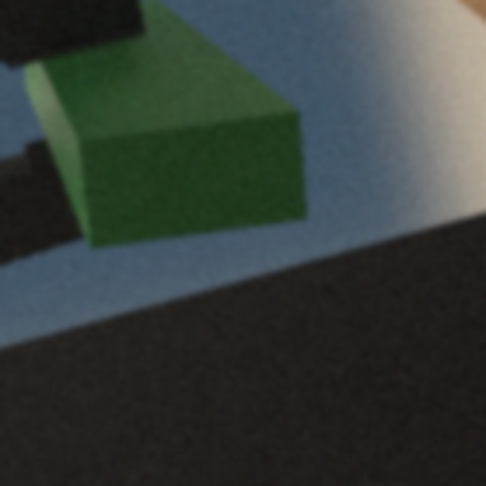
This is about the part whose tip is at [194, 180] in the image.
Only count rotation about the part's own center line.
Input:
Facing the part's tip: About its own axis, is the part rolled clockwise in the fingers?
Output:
Yes
